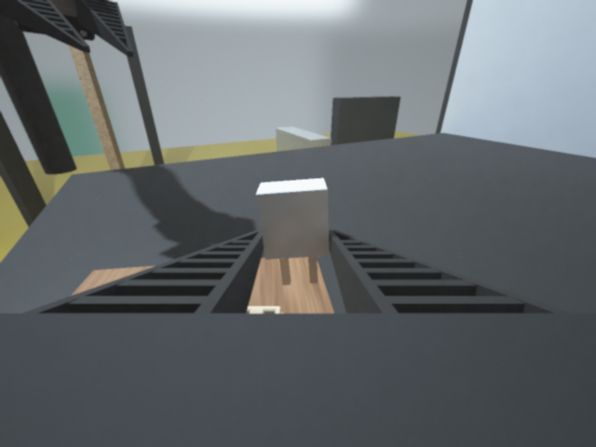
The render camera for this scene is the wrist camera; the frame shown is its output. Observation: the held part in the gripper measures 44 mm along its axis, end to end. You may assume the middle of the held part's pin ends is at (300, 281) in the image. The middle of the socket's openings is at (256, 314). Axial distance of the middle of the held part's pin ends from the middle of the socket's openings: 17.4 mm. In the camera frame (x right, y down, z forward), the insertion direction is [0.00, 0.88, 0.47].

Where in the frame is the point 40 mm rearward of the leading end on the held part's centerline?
(292, 196)

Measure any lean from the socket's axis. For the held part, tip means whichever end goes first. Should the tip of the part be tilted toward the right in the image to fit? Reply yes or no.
no

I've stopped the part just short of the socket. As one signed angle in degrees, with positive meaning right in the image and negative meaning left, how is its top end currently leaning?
-4°

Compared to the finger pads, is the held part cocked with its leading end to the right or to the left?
Right

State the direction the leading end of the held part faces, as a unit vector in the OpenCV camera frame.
[0.08, 0.90, 0.43]

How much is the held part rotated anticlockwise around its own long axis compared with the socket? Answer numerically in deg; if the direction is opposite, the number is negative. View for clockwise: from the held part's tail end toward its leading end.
0

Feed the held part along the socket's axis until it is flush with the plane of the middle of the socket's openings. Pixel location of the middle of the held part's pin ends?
(300, 310)

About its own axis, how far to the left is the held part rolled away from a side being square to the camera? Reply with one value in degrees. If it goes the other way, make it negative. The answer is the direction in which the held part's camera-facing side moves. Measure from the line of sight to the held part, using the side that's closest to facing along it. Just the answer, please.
2

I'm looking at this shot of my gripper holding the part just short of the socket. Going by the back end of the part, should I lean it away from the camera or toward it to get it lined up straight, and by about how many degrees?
Toward the camera, 3°

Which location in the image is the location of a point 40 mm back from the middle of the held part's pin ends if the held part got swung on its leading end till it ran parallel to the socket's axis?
(300, 197)

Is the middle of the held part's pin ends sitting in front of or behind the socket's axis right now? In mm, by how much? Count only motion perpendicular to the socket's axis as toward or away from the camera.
Behind, 0.3 mm

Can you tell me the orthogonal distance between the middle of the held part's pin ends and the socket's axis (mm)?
20.4 mm
